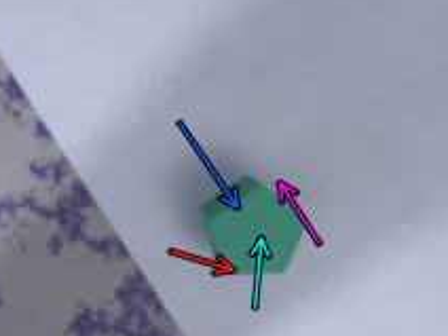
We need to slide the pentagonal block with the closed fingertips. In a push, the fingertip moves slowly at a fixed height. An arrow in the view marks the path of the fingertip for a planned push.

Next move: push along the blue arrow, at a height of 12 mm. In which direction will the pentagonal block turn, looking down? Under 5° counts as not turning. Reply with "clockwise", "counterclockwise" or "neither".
neither
